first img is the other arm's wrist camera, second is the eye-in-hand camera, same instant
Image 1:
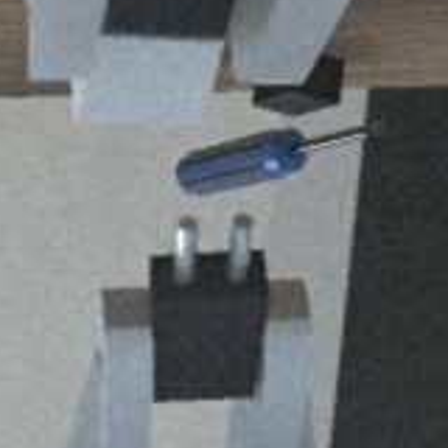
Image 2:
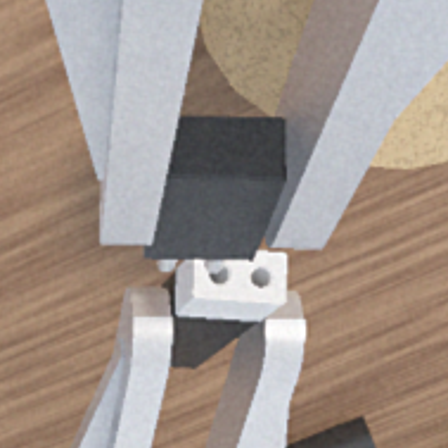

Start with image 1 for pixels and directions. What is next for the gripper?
Tilt the held pin connector's back end 6° to the left and 9° toward the viewer, pivoting on its tip. Move the held pin connector 9.5 mm to the left. Then guide it straight in.
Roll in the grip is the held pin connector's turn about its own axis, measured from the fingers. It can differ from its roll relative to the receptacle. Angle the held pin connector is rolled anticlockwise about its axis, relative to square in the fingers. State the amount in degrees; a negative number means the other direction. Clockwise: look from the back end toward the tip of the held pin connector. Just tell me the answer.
0
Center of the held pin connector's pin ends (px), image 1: (215, 222)
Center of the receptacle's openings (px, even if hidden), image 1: (136, 101)
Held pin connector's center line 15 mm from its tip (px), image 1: (205, 317)
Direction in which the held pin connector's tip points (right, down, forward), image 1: [-0.07, -0.51, -0.86]
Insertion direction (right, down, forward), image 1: [0.07, -0.61, -0.79]
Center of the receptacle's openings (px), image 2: (240, 275)
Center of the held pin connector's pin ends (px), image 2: (189, 263)
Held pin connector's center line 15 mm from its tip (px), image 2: (207, 202)
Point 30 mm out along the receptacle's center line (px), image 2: (332, 192)
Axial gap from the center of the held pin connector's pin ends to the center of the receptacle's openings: 11.7 mm
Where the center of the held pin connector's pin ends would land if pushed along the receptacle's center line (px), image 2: (164, 291)
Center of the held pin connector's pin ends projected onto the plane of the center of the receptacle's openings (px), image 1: (243, 125)
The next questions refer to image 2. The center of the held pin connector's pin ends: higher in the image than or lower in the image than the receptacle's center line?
Lower
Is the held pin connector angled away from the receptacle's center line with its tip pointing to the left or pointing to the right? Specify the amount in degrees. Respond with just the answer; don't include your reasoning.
8° right
